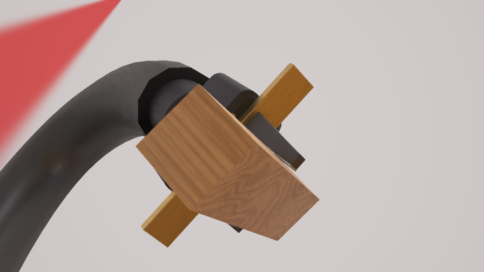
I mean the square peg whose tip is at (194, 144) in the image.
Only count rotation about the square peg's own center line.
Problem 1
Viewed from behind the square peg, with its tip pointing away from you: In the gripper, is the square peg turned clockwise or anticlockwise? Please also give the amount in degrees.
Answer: anticlockwise, 4°
